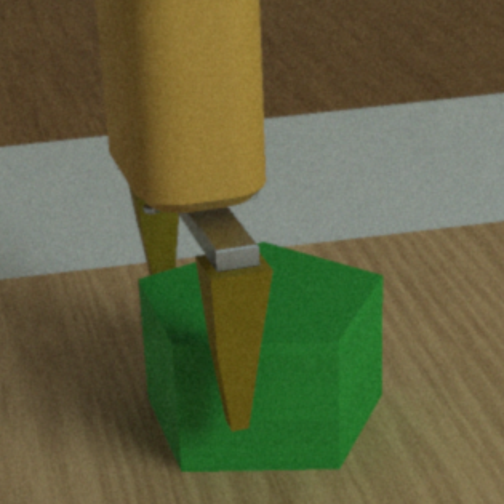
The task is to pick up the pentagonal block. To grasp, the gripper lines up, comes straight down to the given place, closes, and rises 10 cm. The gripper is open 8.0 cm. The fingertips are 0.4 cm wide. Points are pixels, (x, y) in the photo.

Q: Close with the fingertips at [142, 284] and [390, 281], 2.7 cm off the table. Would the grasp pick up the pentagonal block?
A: No.
